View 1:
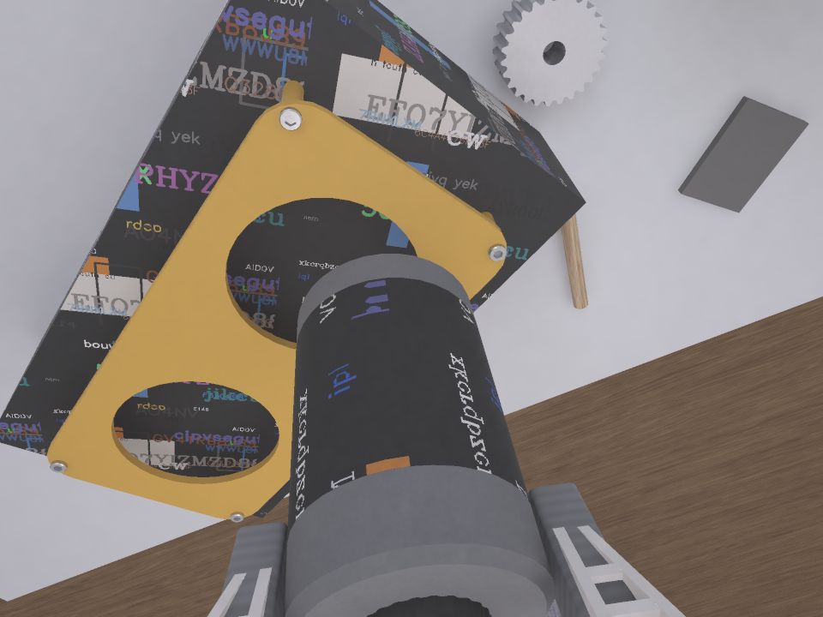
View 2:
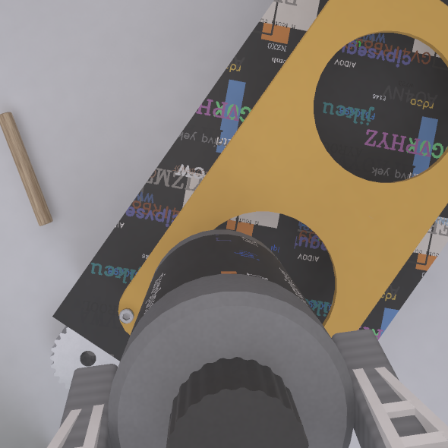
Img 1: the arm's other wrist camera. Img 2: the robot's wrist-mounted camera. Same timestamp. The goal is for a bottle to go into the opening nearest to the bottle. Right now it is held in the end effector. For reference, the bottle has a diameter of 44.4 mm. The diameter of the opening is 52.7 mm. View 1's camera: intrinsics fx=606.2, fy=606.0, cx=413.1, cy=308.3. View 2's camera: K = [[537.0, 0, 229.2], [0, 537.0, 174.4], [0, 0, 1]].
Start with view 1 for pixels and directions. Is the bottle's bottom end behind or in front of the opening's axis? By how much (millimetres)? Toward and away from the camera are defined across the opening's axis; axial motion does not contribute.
1.3 mm behind
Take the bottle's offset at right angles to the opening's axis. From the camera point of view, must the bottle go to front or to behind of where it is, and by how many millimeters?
To front, 1.3 mm
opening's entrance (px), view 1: [325, 282]
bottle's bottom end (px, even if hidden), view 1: [385, 320]
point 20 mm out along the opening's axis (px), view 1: [325, 331]
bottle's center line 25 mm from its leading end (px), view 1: [394, 392]
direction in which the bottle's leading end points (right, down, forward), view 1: [-0.12, -0.63, 0.76]
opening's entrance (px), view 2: [262, 286]
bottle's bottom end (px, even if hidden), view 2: [219, 297]
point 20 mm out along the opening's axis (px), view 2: [269, 303]
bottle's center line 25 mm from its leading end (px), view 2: [222, 323]
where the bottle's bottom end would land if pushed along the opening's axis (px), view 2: [218, 285]
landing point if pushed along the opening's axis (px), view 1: [380, 283]
